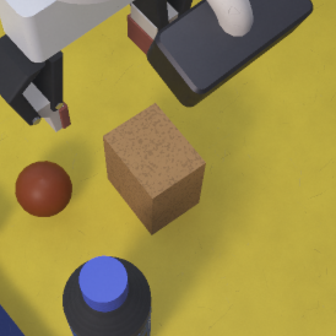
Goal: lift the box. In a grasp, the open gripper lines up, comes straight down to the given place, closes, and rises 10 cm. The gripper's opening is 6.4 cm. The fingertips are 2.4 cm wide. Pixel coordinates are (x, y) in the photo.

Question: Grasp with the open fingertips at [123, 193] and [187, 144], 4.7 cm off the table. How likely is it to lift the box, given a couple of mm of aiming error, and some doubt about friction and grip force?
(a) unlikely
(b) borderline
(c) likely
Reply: c
